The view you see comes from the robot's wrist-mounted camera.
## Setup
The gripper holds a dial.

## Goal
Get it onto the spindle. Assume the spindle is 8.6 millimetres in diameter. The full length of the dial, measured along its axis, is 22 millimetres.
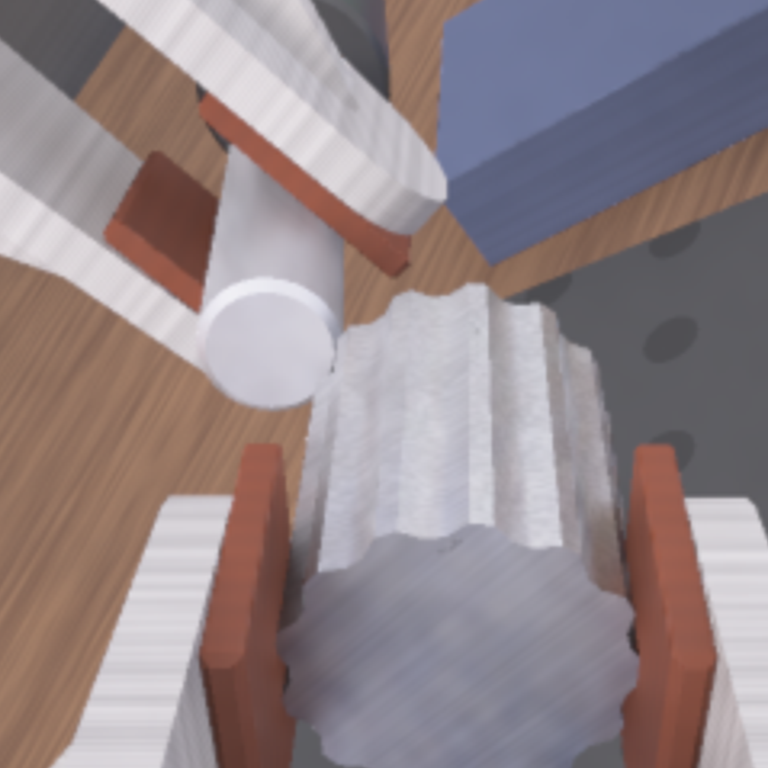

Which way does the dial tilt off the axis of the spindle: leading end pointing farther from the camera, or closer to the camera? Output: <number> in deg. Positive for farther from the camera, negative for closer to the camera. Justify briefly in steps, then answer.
If it were straight, the dial would be seen about 31° from end-on
It's seen about 32° from end-on
Its back end leans 32 - 31 = 1° farther from the camera, so its leading end points closer to the camera
Answer: -1
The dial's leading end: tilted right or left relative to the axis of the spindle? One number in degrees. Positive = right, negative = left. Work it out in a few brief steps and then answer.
Leading end at [460, 419]
20 mm back along its center line: [460, 639]
If it were straight, that would be at [486, 632]
The difference has a component of 26.2 px left
At about 20.39 px/mm, that's 26.2 / 20.39 = 1.3 mm
Its back end leans asin(1.3 / 20) = 4° that way, so its leading end points right
Answer: 4
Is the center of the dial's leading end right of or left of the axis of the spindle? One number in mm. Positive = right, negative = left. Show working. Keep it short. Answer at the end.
Leading end at [460, 419], spindle at [269, 351]
Gap along the axis ≈ 1.4 mm
Pushed straight on, it lands at [458, 408]
Its miss has a component of 187.8 px right
Scale that way ≈ 16.79 px/mm
Offset = 187.8 / 16.79 = 11.2 mm
Answer: 11.2
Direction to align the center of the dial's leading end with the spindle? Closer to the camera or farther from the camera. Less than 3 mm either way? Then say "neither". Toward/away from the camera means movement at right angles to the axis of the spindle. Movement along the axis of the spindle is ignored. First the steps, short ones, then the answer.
Leading end at [460, 419], spindle at [269, 351]
Gap along the axis ≈ 1.4 mm
Pushed straight on, it lands at [458, 408]
Its miss has a component of 57.8 px farther from the camera
Scale that way ≈ 14.92 px/mm
Offset = 57.8 / 14.92 = 3.9 mm
Answer: closer
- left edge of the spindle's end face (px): [205, 351]
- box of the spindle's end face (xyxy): [205, 292, 333, 407]
